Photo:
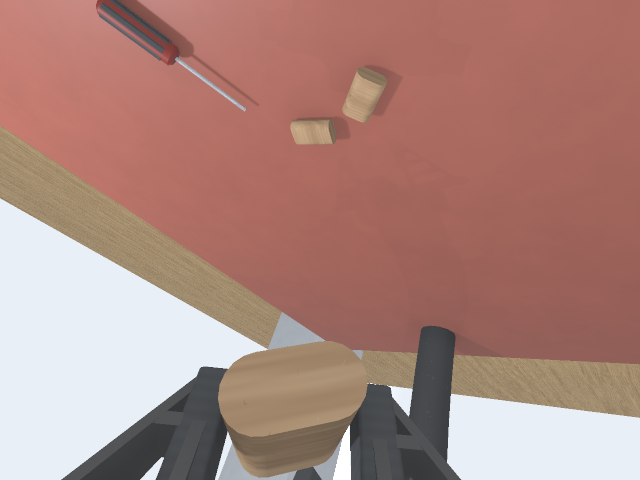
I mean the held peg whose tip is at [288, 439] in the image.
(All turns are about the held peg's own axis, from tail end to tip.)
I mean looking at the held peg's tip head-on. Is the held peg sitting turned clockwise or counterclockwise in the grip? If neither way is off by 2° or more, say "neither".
Clockwise

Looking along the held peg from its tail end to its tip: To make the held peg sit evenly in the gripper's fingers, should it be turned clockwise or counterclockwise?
Clockwise

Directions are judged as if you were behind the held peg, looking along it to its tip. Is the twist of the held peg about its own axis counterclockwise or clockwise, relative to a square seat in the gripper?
Counterclockwise
